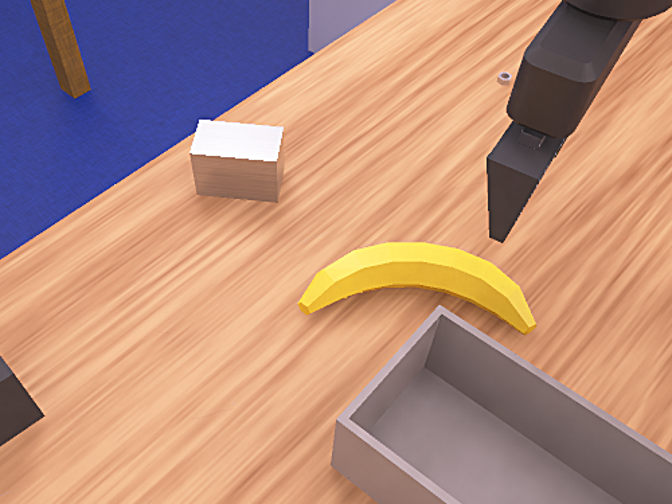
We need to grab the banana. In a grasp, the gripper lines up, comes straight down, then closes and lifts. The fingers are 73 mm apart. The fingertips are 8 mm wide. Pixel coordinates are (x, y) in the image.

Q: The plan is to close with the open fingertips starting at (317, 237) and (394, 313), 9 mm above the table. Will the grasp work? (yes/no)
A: yes
